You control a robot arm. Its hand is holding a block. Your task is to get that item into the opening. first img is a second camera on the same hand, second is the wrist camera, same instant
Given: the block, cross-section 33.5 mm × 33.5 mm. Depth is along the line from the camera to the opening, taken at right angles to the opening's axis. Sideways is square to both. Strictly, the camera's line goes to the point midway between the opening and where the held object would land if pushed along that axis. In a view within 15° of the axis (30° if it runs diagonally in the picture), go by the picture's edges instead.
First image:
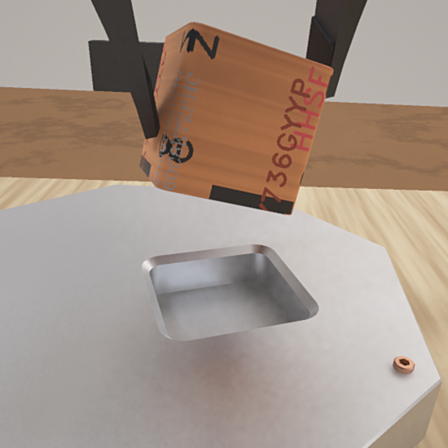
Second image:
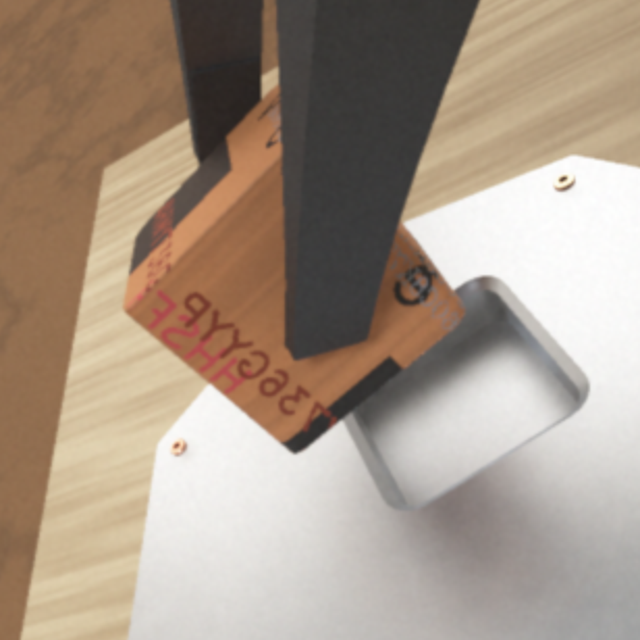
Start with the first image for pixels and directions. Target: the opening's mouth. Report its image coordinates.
(224, 284)
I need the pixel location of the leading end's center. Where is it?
(210, 189)
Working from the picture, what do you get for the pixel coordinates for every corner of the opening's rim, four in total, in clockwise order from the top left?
(146, 260), (264, 245), (316, 312), (170, 337)
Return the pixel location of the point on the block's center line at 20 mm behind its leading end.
(230, 109)
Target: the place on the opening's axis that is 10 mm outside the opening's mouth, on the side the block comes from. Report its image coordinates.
(225, 251)
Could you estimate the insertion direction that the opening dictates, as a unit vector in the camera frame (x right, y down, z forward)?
[-0.03, 0.89, 0.46]
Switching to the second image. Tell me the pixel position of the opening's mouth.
(445, 386)
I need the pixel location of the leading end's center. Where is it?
(356, 341)
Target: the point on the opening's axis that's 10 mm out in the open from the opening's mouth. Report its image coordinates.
(426, 355)
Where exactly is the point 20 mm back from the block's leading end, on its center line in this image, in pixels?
(272, 255)
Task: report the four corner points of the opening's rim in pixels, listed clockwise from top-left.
(332, 379), (485, 276), (587, 394), (400, 509)
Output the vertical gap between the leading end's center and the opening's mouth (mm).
23.9
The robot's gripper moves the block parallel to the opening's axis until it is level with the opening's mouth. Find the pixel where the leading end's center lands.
(411, 417)
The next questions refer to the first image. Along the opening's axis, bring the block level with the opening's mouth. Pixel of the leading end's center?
(210, 270)
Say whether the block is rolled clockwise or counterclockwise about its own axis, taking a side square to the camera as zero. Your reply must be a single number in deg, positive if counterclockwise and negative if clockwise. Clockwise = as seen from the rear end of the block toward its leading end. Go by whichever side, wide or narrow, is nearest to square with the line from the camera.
17
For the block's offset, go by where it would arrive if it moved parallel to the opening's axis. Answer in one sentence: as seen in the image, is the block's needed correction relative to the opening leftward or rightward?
Its needed correction is rightward.
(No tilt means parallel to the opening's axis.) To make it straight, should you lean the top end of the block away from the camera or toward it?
toward
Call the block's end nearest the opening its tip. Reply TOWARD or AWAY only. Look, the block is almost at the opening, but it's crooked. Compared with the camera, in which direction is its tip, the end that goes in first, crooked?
TOWARD
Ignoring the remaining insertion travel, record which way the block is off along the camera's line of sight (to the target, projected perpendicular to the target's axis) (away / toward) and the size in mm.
Away, 7.3 mm
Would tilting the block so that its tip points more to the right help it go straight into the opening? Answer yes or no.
yes
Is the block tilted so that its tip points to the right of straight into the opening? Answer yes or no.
no
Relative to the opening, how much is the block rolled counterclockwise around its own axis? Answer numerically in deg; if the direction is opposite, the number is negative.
-2
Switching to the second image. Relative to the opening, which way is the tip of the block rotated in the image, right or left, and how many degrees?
Right, 9 degrees
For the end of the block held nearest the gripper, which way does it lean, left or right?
left
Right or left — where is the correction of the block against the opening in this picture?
Right
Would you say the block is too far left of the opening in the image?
Yes
